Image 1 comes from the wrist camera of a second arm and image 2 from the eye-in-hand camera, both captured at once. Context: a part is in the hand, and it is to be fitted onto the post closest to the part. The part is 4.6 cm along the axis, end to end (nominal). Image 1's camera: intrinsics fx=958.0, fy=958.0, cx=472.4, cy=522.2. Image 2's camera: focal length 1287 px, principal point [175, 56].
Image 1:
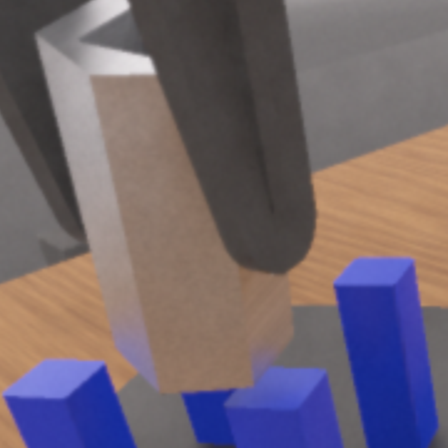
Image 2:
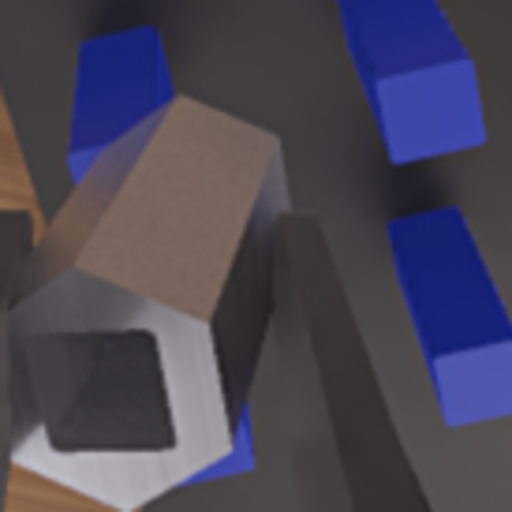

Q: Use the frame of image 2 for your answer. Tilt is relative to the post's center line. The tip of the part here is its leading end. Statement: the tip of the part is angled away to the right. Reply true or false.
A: true
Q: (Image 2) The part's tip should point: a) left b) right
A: a
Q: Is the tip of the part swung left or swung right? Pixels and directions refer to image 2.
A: It's swung right.
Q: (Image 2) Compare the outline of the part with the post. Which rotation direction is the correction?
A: Counterclockwise
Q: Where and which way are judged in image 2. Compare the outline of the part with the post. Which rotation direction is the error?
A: Clockwise
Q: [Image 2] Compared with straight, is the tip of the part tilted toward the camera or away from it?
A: The tip is tilted 5° away from the camera.
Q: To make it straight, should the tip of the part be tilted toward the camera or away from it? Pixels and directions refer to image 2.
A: The tip should be tilted 5° toward the camera.
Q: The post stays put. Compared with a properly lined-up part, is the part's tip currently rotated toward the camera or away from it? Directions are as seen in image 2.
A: The tip is rotated 5° away from the camera.
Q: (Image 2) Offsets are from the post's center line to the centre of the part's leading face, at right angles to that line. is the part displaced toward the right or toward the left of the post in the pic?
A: toward the right
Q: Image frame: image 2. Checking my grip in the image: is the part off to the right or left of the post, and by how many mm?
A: Right, 9 mm
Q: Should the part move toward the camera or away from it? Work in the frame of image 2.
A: away
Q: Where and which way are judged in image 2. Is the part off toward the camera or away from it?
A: toward
